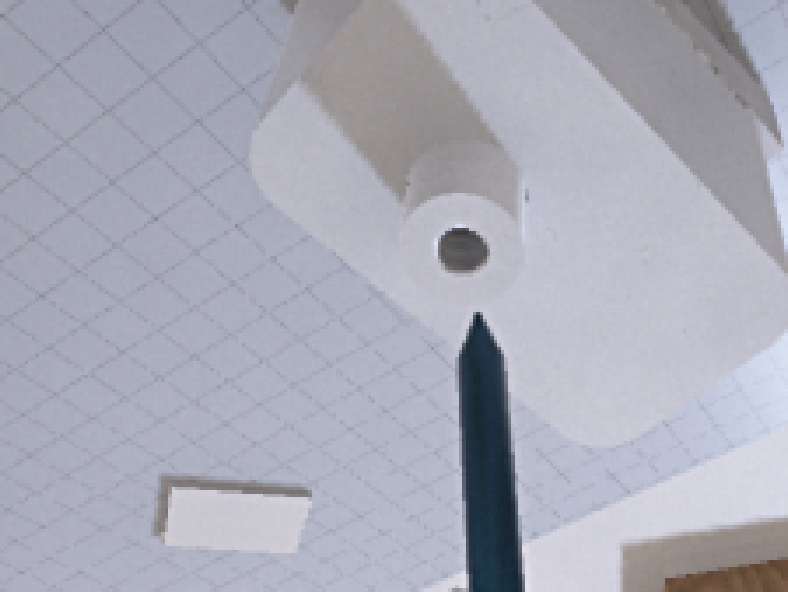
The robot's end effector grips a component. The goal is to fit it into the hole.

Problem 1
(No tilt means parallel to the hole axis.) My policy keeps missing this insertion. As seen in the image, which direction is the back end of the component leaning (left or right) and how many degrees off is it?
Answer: Right, 5 degrees
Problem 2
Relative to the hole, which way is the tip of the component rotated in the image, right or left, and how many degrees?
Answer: Left, 5 degrees
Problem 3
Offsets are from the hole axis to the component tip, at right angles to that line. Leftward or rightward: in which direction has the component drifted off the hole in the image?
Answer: Rightward
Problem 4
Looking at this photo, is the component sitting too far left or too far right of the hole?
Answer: It's sitting too far right.
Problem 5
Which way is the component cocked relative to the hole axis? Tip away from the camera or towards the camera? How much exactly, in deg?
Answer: towards, 3 degrees
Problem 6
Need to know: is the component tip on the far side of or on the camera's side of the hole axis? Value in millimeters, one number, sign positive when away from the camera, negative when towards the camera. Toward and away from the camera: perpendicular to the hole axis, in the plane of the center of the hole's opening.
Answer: -3
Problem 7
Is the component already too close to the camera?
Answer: Yes
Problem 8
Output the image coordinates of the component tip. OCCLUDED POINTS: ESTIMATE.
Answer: [478, 314]
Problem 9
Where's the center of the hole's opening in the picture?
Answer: [461, 251]
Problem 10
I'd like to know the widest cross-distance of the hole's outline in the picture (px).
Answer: 51 px
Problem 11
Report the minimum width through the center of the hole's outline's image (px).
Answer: 44 px
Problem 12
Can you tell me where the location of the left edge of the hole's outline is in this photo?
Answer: [436, 249]
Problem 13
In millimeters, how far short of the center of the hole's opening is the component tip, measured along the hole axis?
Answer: 16 mm
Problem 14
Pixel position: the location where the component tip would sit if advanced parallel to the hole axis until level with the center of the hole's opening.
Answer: [483, 228]
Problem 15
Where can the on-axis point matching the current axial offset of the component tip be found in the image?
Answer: [454, 337]
